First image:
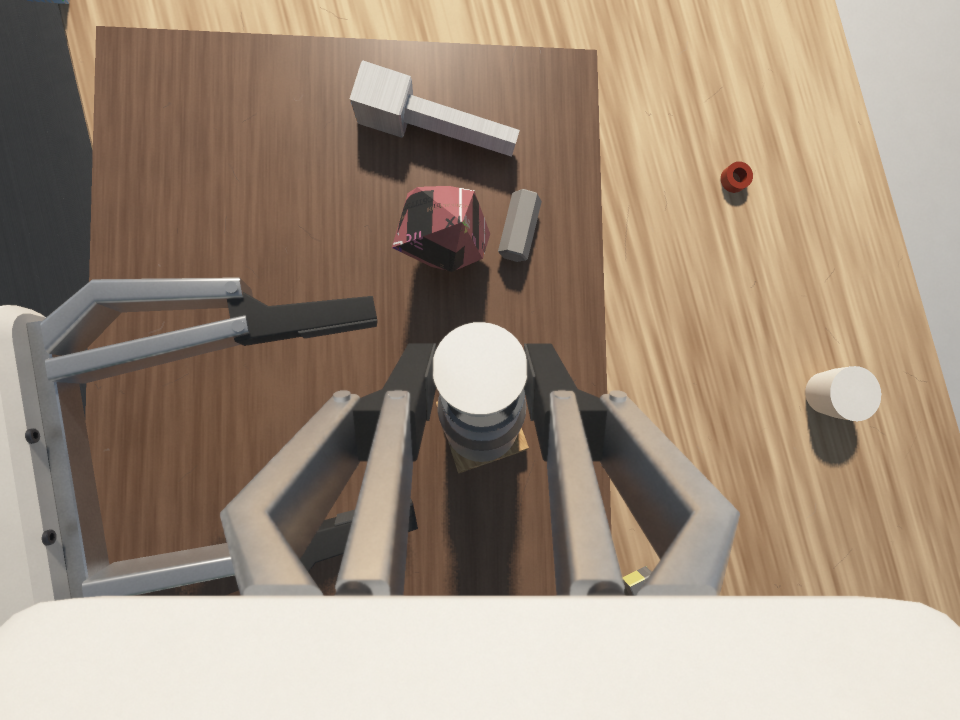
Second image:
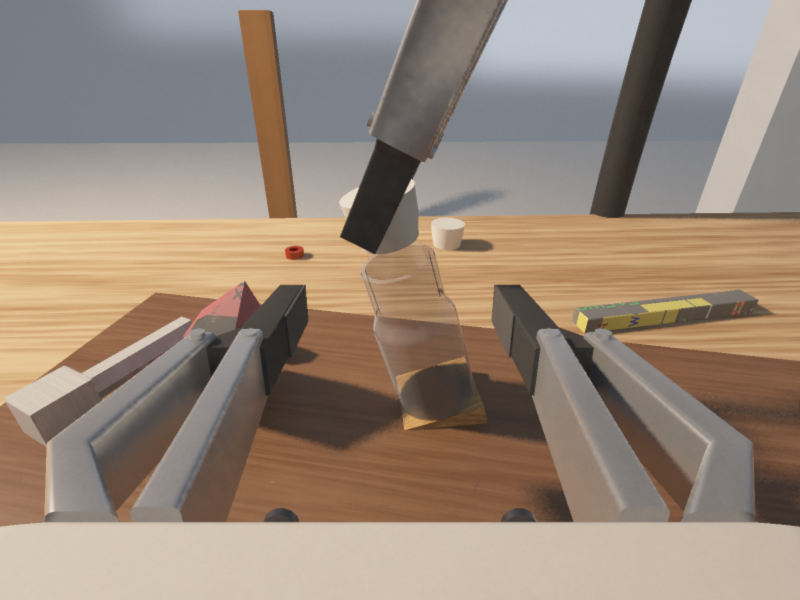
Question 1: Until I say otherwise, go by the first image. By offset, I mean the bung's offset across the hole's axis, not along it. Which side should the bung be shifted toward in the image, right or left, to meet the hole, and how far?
Right, 1.2 mm

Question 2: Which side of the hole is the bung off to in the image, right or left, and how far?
Left, 1.2 mm

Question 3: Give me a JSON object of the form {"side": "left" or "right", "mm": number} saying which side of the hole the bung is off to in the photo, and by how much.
{"side": "left", "mm": 1.2}
